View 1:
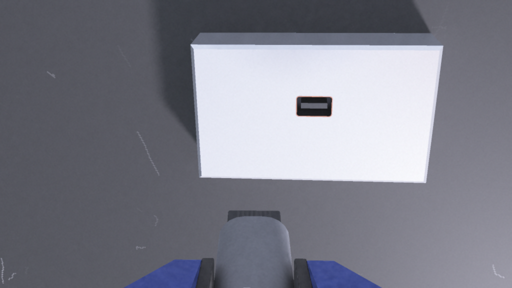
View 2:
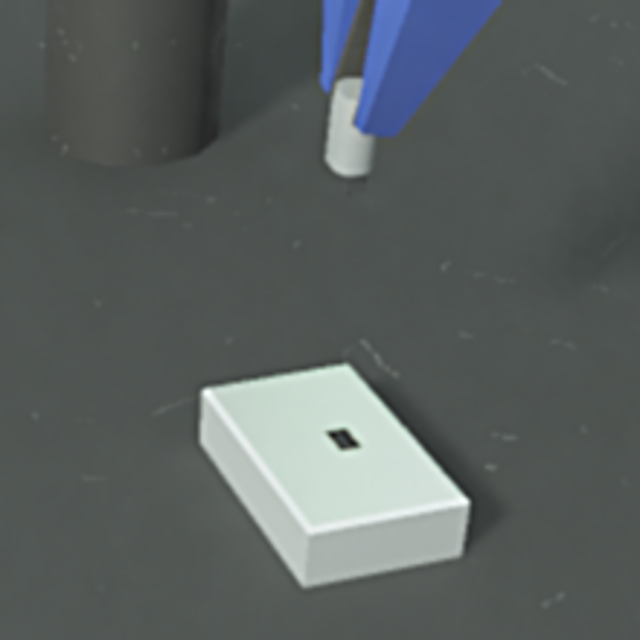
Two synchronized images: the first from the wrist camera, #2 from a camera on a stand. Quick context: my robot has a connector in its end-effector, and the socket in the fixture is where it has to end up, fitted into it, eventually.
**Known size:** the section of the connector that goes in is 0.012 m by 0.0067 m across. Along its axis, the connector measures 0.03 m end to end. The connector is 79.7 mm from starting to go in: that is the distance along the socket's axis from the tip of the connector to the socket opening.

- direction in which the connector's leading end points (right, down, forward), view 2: [0.00, 0.71, 0.70]
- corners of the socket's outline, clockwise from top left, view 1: [296, 96], [332, 97], [331, 116], [296, 115]
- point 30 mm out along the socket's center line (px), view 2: [352, 356]
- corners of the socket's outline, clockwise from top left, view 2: [324, 431], [345, 427], [362, 447], [341, 451]
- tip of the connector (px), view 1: [254, 222]
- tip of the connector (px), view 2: [346, 184]
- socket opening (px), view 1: [314, 106]
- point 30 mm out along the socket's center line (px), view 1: [315, 139]
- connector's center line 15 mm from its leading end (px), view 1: [253, 262]

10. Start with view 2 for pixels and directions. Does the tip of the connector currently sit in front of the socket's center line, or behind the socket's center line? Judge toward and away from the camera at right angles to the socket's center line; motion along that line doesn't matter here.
behind

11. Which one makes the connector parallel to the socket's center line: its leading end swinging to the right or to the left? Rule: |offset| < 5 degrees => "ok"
ok
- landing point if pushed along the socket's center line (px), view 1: [272, 105]
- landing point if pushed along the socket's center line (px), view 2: [324, 416]
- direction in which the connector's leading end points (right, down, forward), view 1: [0.00, -0.42, 0.91]
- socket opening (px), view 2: [343, 439]

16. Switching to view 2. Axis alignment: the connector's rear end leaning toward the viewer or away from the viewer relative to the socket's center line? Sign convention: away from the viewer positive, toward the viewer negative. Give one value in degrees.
-4.8

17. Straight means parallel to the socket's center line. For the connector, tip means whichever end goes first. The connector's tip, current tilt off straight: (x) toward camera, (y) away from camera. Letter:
y

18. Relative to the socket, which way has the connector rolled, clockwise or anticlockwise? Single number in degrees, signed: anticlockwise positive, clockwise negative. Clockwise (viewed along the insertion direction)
-1.5
